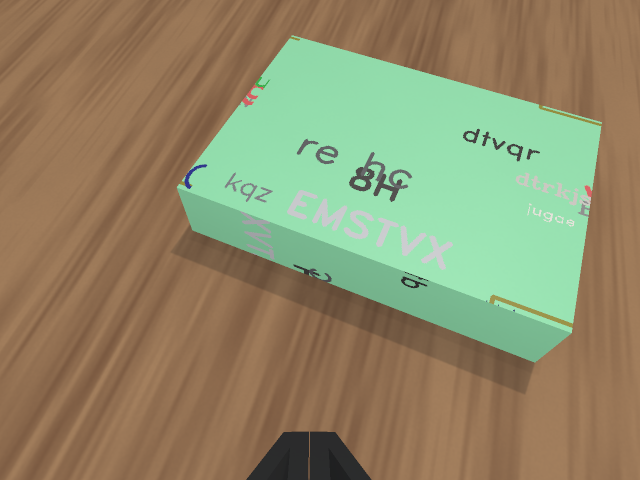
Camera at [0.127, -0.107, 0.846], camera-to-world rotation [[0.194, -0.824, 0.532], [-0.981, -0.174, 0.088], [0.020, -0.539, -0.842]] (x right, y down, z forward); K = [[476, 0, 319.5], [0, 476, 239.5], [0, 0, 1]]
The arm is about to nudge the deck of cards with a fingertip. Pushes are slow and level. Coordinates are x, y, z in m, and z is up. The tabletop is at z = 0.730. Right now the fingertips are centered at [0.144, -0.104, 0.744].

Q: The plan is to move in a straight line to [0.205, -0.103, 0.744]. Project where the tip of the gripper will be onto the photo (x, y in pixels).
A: [353, 203]

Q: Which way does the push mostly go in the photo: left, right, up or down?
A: up

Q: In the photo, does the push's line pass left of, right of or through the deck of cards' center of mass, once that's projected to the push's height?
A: Left of it

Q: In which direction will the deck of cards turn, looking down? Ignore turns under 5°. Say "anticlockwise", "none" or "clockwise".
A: clockwise
